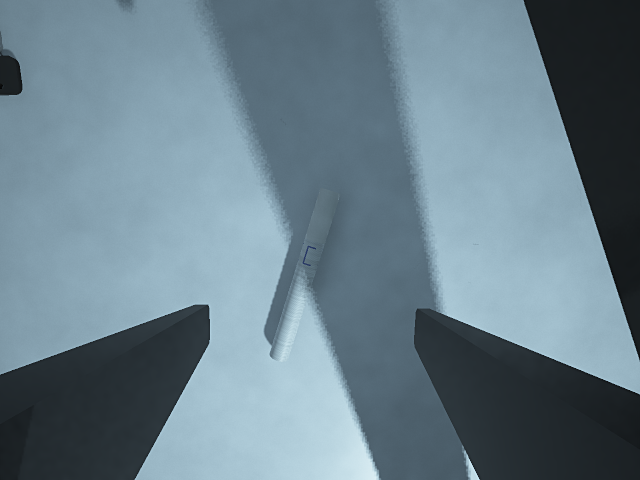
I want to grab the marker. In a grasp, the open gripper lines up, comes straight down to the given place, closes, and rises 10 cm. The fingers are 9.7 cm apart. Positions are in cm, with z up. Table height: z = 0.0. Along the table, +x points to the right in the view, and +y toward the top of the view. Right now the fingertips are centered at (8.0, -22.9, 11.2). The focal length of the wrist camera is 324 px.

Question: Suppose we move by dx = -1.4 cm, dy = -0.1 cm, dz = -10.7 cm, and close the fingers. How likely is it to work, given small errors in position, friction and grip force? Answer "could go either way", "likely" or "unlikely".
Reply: likely

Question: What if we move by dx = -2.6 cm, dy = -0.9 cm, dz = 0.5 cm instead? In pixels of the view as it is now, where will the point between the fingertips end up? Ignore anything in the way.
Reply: (257, 349)

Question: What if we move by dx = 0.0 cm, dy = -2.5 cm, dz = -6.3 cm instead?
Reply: (313, 324)

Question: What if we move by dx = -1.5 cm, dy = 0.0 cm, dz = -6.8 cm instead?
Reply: (291, 285)

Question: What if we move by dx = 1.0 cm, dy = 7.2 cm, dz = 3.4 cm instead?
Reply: (341, 162)
